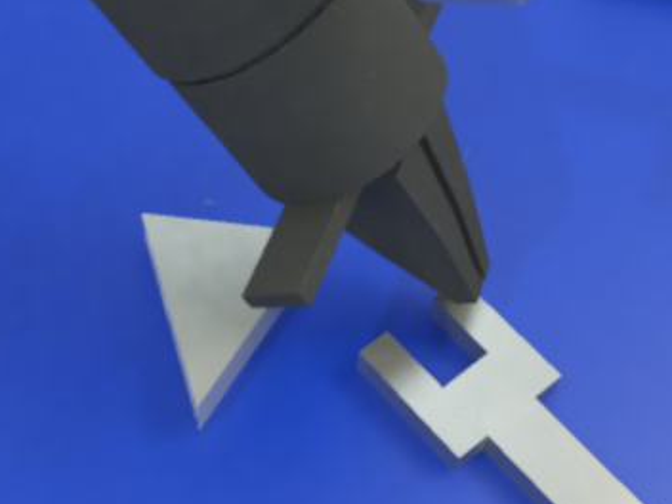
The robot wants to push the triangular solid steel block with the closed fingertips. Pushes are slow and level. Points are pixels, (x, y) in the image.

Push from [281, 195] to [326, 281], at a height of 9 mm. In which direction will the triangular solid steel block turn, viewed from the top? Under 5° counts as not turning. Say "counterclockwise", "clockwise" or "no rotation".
clockwise
